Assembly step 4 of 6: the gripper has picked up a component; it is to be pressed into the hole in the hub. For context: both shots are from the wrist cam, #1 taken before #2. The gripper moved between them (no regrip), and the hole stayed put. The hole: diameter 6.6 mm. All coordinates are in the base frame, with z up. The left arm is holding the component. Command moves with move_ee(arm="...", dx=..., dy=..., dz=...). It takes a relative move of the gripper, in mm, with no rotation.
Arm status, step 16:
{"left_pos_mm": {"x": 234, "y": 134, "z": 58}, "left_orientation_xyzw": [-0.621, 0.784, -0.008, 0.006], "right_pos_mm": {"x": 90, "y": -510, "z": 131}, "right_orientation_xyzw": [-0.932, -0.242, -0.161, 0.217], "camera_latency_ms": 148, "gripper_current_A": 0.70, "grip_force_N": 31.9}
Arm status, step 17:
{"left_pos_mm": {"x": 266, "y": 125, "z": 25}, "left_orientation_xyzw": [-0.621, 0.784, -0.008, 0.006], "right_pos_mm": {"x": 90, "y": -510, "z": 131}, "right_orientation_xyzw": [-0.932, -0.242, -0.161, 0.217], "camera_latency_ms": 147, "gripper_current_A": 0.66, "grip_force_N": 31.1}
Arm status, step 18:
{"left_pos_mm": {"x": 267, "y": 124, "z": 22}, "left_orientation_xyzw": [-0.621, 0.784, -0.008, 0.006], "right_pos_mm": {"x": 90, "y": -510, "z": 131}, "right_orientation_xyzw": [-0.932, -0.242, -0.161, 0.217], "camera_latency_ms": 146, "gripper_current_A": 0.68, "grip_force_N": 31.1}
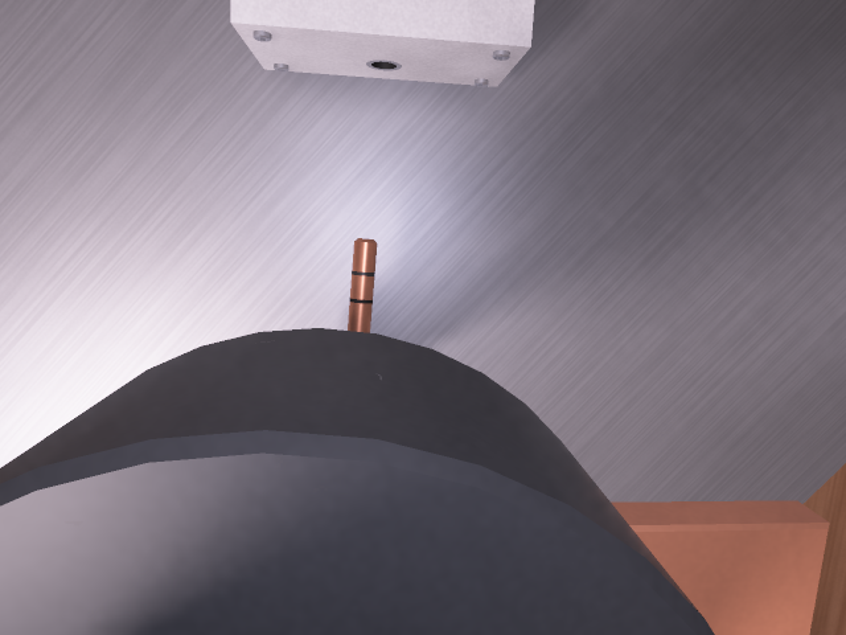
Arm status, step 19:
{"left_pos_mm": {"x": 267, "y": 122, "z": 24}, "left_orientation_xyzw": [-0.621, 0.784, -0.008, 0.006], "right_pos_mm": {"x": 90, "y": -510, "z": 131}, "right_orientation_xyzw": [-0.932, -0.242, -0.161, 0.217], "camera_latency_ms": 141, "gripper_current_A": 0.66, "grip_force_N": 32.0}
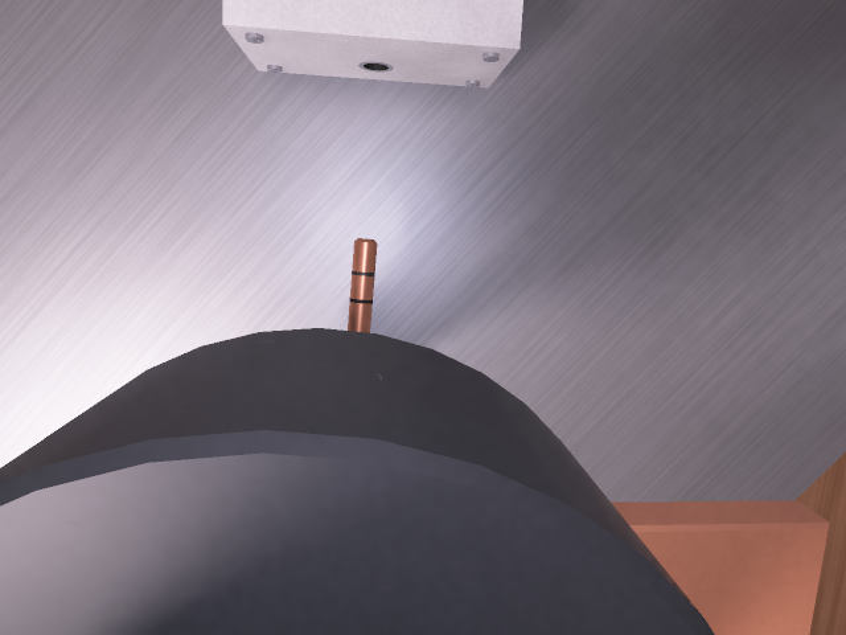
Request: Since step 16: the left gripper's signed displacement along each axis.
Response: {"x": 33, "y": -12, "z": -34}
